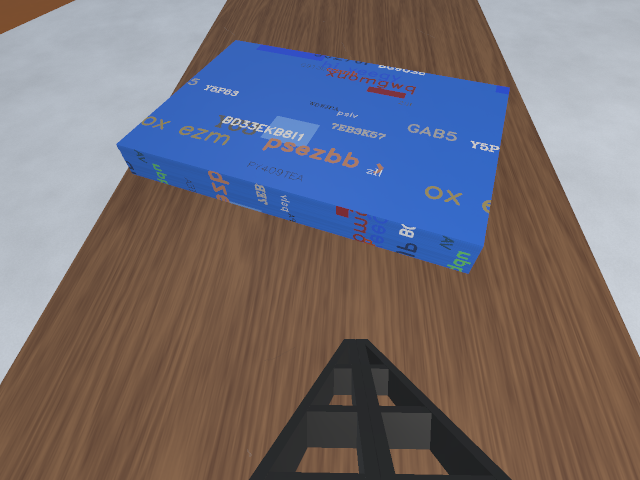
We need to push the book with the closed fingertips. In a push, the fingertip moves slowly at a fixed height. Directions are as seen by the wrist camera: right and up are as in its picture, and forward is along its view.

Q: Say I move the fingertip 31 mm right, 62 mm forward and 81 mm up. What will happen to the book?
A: It slides, and turns counterclockwise by about 15° (seen from above).

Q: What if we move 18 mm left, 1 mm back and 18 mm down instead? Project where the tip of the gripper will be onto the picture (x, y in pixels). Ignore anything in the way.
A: [308, 396]

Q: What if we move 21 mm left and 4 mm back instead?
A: [302, 352]
